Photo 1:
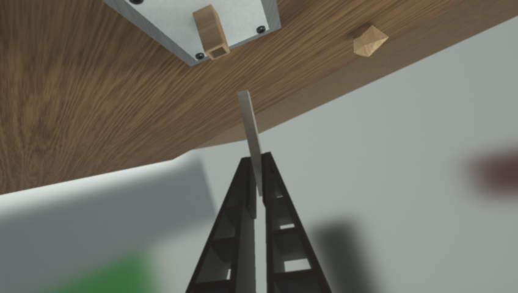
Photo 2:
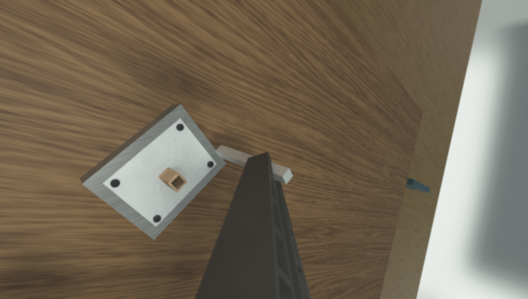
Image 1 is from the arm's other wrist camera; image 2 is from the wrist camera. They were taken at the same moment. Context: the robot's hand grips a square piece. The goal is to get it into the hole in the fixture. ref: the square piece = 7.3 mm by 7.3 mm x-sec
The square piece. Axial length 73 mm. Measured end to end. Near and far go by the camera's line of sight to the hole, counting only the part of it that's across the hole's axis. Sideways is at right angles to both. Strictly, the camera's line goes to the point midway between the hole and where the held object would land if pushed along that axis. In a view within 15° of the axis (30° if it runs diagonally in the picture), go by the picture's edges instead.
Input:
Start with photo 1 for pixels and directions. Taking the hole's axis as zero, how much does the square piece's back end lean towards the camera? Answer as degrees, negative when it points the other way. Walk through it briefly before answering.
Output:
If it were straight, the square piece would be seen about 72° from end-on
It's seen about 73° from end-on
Its back end leans 73 - 72 = 1° further from the camera, so its tip points nearer to the camera
So: -1

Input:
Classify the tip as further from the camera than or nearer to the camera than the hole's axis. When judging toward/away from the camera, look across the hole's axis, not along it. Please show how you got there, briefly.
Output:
Photo 1: tip at (243, 92), hole at (217, 52)
Photo 2: tip at (220, 150), hole at (178, 182)
Let g be the gap along the axis, d the offset away from photo 1's camera, and s the offset to the right in photo 1
s ≈ 7.5 mm
In photo 1 it looks 29.6 mm out along the axis: 0.88 g + 0.47 d - 0.01 s = 29.6
In photo 2 it looks -38.9 mm across the axis (down is positive): -0.92 d - 0.39 s = -38.9
Solving: g = 12.8 mm, d = 39.1 mm
So: further

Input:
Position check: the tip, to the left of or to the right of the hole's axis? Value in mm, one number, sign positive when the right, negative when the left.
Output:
7.5

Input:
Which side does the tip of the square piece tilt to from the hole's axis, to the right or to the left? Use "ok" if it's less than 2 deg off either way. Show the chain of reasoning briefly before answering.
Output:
Tip at (243, 92)
50 mm back along its center line: (258, 161)
If it were straight, that would be at (264, 159)
The difference has a component of 7.0 px to the left
At about 1.45 px/mm, that's 7.0 / 1.45 = 4.8 mm
Its back end leans asin(4.8 / 50) = 6° that way, so its tip points to the right
So: right
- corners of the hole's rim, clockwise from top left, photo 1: (208, 52), (222, 46), (227, 52), (214, 58)
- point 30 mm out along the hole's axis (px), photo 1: (233, 103)
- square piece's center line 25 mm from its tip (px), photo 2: (238, 158)
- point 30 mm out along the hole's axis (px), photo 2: (194, 192)
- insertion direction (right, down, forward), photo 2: [-0.64, -0.12, 0.76]
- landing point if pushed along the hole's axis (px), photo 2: (212, 148)
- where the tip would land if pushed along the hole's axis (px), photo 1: (237, 75)

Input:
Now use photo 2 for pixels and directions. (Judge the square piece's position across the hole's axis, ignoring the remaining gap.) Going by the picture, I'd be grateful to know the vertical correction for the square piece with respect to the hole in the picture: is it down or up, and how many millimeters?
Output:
Down, 36.5 mm

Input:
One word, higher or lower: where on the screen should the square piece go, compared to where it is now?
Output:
lower

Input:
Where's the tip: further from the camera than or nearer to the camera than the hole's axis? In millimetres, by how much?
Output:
16.0 mm further
